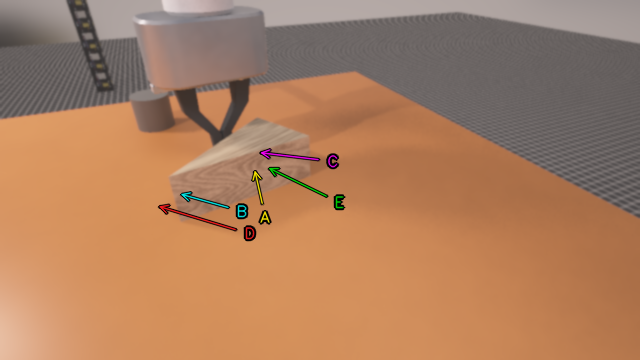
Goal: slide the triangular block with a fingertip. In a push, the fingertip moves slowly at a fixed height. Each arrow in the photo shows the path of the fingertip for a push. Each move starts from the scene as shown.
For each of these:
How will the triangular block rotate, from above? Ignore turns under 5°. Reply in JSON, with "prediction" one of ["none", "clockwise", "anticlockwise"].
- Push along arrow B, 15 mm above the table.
{"prediction": "clockwise"}
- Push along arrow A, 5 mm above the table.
{"prediction": "none"}
